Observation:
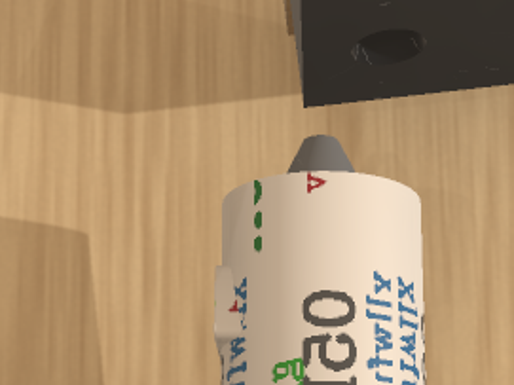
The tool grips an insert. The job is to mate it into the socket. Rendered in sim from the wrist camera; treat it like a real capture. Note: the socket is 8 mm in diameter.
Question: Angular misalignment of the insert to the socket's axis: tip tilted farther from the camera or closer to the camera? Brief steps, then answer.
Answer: If it were straight, the insert would be seen about 66° from end-on
It's seen about 69° from end-on
Its tail end leans 69 - 66 = 3° farther from the camera, so its tip points closer to the camera
=> Closer
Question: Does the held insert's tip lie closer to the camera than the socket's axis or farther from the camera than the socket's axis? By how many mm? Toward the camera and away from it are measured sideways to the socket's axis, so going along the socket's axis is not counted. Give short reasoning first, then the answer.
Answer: Tip at (320, 141), socket at (388, 47)
Gap along the axis ≈ 10.7 mm
Pushed straight in, it lands at (308, 48)
Its miss has a component of 11.1 px closer to the camera
Scale that way ≈ 4.37 px/mm
Offset = 11.1 / 4.37 = 2.5 mm
=> Closer, 2.5 mm
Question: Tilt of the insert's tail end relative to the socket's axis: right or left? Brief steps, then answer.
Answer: Tip at (320, 141)
20 mm back along its center line: (322, 326)
If it were straight, that would be at (344, 322)
The difference has a component of 22.1 px left
At about 9.74 px/mm, that's 22.1 / 9.74 = 2.3 mm
Its tail end leans asin(2.3 / 20) = 7° that way, so its tip points right
=> Left
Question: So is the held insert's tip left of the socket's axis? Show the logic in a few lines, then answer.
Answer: Tip at (320, 141), socket at (388, 47)
Gap along the axis ≈ 10.7 mm
Pushed straight in, it lands at (308, 48)
Its miss has a component of 79.4 px left
Scale that way ≈ 9.34 px/mm
Offset = 79.4 / 9.34 = 8.5 mm
=> Yes
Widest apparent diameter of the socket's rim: 74 px
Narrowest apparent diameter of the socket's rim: 34 px
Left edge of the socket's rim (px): (352, 53)
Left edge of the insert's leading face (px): (303, 142)
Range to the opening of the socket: 17.2 cm
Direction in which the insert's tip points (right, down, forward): [-0.01, -0.99, 0.16]
